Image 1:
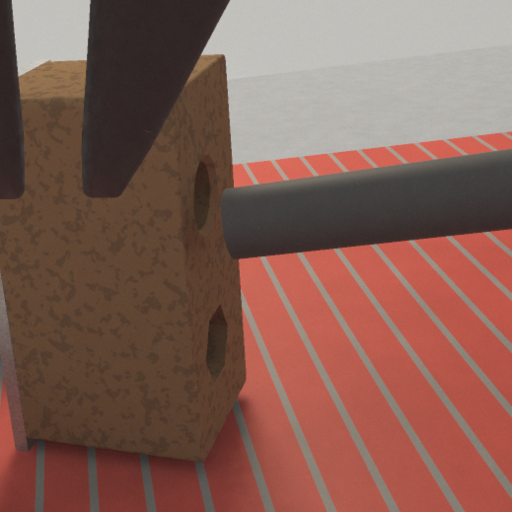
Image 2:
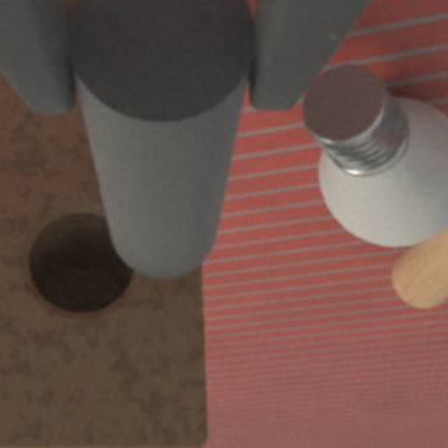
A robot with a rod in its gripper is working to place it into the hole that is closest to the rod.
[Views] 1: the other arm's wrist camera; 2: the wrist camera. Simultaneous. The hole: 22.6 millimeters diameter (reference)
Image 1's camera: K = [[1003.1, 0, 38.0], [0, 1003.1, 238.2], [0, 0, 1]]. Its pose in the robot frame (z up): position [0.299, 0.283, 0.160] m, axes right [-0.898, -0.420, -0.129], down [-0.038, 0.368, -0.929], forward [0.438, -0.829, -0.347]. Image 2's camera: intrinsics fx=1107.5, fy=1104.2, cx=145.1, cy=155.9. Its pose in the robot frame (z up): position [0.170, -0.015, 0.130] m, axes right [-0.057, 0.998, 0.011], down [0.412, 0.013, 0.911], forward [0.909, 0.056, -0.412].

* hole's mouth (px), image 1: (206, 195)
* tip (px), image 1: (230, 224)
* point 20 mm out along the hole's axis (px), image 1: (267, 197)
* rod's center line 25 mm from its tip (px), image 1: (313, 213)
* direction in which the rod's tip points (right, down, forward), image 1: [-0.90, 0.12, 0.42]
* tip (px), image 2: (163, 225)
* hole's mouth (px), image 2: (82, 258)
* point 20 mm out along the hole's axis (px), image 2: (82, 225)
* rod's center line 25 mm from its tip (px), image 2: (163, 194)
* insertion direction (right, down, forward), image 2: [-0.06, 0.41, 0.91]
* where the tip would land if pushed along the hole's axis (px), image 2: (159, 245)
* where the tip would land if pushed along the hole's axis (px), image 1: (191, 222)
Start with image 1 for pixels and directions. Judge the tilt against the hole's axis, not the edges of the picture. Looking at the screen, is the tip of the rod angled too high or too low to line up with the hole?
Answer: Too low
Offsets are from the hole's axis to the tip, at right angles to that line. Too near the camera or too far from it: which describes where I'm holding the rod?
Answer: Too near the camera.
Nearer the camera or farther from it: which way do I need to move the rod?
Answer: Farther from it.
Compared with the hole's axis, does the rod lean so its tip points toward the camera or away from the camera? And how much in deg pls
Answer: 1 degree toward
